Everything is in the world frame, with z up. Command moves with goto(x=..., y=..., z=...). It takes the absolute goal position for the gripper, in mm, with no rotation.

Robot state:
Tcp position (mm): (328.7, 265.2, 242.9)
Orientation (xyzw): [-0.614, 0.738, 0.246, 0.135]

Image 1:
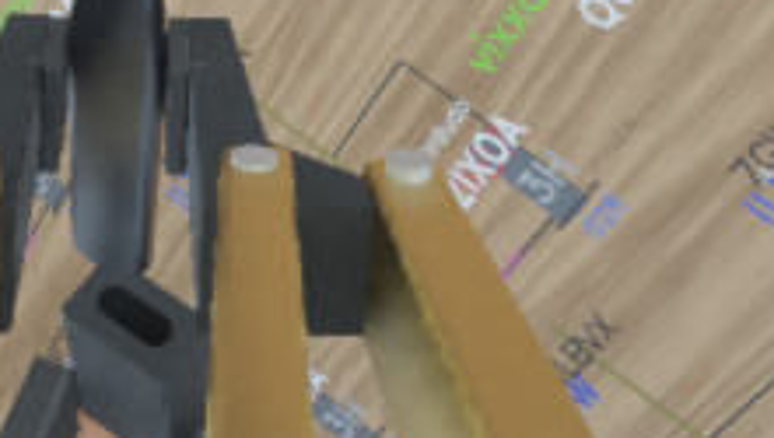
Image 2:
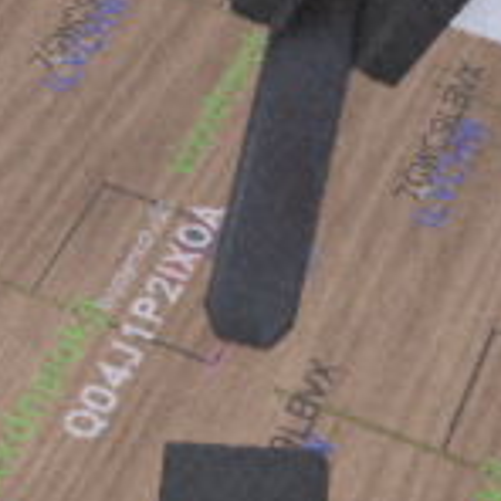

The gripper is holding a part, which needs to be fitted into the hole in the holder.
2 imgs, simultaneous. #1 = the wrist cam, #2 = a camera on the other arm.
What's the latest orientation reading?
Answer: [-0.614, 0.738, 0.246, 0.135]
